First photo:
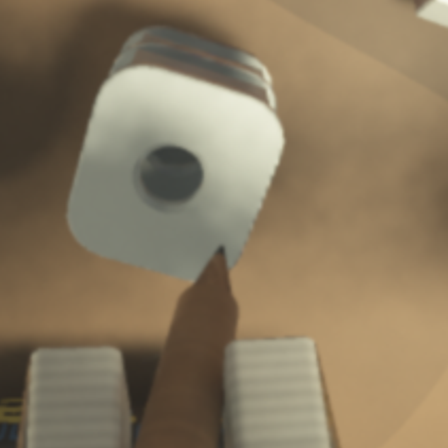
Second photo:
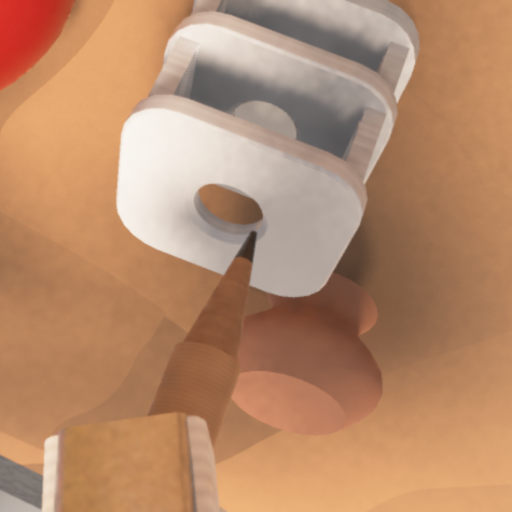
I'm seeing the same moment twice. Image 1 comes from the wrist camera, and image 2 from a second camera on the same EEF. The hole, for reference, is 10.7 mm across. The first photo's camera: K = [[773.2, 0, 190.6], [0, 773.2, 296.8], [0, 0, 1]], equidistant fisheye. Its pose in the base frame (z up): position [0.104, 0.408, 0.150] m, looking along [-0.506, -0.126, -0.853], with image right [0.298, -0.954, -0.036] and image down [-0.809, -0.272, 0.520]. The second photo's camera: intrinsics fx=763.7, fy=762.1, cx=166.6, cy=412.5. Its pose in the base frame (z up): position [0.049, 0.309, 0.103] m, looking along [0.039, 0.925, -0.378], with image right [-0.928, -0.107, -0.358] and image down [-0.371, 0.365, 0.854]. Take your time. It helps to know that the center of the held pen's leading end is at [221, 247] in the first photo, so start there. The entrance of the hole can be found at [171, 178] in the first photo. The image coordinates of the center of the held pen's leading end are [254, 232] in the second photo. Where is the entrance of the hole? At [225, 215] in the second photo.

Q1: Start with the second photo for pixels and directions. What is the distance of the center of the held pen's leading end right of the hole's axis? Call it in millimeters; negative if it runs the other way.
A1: 4.5
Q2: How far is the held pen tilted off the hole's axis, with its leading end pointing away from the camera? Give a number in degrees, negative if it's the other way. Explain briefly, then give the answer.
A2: If it were straight, the held pen would be seen about 53° from end-on
It's seen about 59° from end-on
Its back end leans 59 - 53 = 6° away from the camera, so its leading end points towards the camera
Answer: -6
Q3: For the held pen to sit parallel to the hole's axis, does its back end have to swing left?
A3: Yes
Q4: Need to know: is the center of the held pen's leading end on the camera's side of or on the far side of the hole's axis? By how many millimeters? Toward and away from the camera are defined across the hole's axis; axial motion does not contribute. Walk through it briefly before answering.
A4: The second photo: leading end at [254, 232], hole at [225, 215]
The first photo: leading end at [221, 247], hole at [171, 178]
Let g be the gap along the axis, d the offset away from the second photo's camera, and s the offset to the right in the second photo
s ≈ 4.5 mm
In the second photo it looks 0.6 mm out along the axis: 0.8 g + 0.61 d - 0.01 s = 0.6
In the first photo it looks 9.5 mm across the axis (right is positive): -0.98 d - 0.2 s = 9.5
Solving: g = 8.9 mm, d = -10.6 mm
Answer: Camera's side, 10.6 mm
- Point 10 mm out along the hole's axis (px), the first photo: [167, 203]
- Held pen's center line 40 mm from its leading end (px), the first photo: [185, 409]
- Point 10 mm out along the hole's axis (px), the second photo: [202, 268]
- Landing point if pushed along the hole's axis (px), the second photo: [274, 181]
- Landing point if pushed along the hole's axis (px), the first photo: [221, 222]
